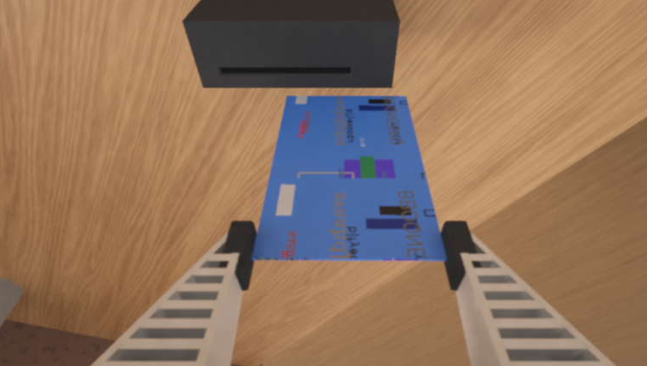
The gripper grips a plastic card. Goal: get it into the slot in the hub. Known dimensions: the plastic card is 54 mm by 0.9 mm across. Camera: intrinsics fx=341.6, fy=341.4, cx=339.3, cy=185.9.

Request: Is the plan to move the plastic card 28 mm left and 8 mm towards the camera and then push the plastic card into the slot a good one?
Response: Yes. It's already straight, so go ahead.

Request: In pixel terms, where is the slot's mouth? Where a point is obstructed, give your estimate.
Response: [285, 71]

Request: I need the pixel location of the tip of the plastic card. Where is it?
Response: [346, 96]

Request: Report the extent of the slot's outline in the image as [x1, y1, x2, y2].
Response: [219, 68, 350, 74]

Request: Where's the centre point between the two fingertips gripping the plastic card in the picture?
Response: [348, 230]

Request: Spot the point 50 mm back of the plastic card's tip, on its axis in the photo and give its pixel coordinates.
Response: [347, 171]

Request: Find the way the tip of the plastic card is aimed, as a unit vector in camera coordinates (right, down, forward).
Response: [0.00, -0.71, 0.70]

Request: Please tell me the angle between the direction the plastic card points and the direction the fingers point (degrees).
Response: 0.3 degrees

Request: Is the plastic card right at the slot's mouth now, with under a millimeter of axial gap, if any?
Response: yes

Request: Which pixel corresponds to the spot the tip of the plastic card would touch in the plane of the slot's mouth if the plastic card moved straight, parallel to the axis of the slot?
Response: [346, 96]
